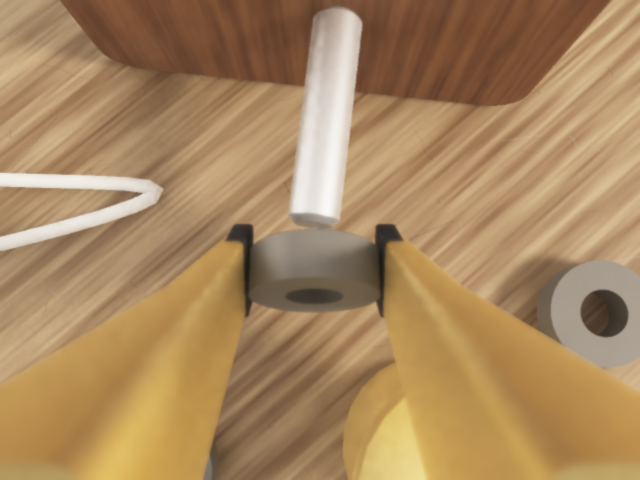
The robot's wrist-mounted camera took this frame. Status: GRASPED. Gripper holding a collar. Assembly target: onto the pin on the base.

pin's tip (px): (312, 224)
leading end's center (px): (314, 252)
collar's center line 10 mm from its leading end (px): (314, 294)
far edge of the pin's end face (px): (312, 228)
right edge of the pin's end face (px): (331, 227)
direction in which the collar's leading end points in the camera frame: [0.00, -0.94, 0.35]
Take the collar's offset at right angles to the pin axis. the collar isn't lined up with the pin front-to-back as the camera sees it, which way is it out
back, away from the camera
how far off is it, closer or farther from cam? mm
farther, 3 mm
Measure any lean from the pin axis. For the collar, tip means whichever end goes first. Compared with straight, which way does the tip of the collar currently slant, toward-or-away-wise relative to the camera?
Away from the camera
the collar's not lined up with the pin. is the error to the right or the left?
to the right
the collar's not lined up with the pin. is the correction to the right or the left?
to the left
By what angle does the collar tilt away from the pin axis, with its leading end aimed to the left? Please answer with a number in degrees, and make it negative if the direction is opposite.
6
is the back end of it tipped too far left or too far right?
right
